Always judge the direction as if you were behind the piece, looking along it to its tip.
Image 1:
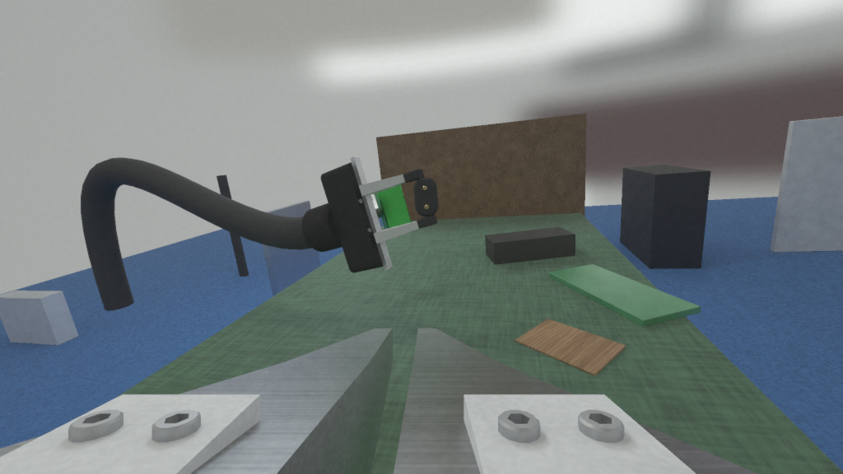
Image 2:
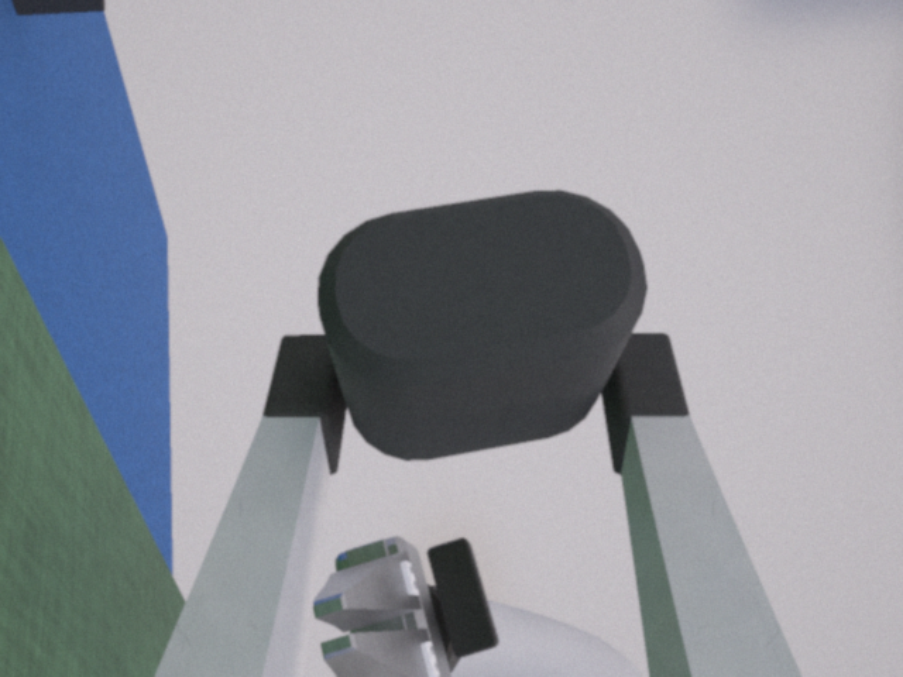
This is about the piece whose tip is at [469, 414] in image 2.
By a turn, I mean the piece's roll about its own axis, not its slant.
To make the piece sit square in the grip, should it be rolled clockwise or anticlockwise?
Clockwise
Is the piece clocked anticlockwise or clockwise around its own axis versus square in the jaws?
Anticlockwise
